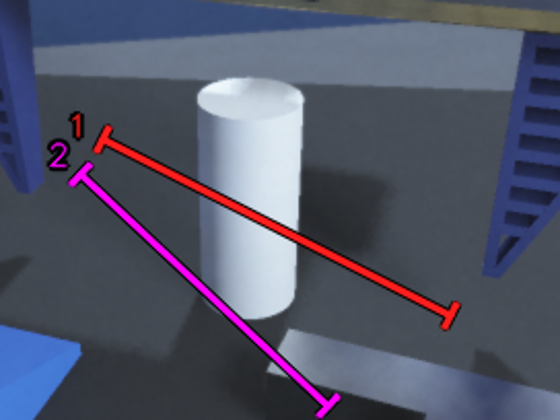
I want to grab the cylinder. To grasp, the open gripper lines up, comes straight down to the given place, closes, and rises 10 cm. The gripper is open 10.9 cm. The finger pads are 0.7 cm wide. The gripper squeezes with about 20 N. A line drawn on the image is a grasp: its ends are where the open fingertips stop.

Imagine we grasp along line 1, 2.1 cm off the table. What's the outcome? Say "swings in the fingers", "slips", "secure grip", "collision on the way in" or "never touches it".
secure grip
